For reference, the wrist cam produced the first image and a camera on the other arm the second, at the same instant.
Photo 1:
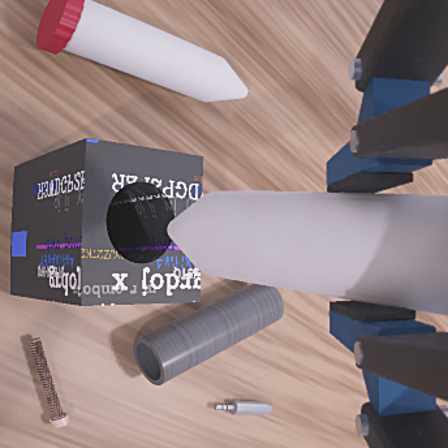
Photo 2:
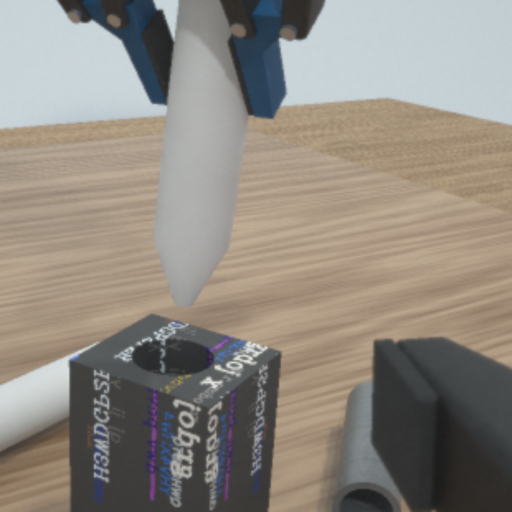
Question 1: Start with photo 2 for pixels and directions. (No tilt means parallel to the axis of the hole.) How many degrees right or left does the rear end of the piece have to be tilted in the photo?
5° left.
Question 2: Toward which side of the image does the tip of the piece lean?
Left
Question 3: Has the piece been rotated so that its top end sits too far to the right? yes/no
yes
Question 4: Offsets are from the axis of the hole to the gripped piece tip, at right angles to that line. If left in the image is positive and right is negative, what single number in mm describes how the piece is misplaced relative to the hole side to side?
-3.1 mm
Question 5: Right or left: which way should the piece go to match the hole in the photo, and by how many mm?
Left, 3.1 mm
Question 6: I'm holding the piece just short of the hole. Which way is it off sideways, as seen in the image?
Right.
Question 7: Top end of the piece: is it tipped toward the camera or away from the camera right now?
toward
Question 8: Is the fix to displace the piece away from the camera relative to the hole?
Yes
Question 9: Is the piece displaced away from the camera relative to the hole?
No
